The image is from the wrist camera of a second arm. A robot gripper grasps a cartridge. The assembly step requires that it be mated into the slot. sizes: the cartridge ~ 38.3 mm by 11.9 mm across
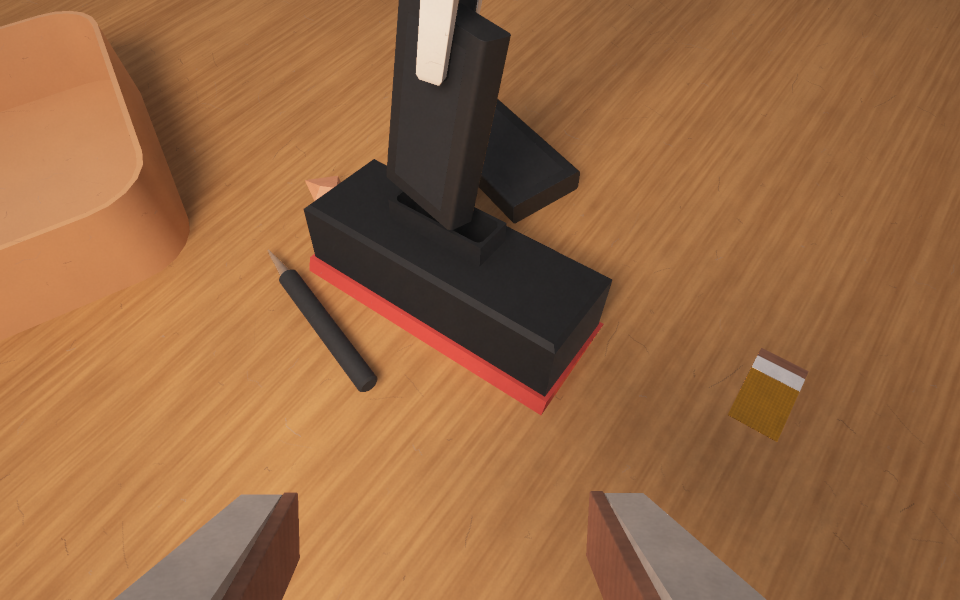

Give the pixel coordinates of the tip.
(428, 197)
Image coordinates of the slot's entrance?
(446, 211)
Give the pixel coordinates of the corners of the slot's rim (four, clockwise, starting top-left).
(393, 199), (416, 180), (501, 223), (479, 244)
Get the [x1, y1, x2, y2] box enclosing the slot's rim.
[393, 180, 501, 244]
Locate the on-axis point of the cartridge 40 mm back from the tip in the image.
(441, 99)
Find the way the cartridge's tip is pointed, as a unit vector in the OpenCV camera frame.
[-0.17, 0.67, 0.72]
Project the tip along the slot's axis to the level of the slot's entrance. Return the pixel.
(428, 202)
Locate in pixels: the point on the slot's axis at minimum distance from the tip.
(446, 205)
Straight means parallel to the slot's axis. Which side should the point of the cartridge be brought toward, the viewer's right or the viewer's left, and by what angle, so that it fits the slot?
The viewer's right, 8°
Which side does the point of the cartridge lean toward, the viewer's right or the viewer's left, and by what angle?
The viewer's left, 8°
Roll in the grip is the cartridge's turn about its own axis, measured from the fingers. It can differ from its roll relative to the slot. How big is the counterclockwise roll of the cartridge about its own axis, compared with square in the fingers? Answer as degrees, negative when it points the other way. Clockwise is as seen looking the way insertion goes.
-29
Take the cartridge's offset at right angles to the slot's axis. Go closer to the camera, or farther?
Closer.
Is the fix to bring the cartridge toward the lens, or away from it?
Toward the lens, 4.9 mm.
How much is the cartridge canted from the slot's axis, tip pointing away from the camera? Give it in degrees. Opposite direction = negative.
-3
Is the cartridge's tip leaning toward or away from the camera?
It's leaning toward the camera.
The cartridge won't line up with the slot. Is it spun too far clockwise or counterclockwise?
It's spun 12° too far clockwise.
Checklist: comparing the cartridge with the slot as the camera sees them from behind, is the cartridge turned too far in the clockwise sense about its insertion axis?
Yes
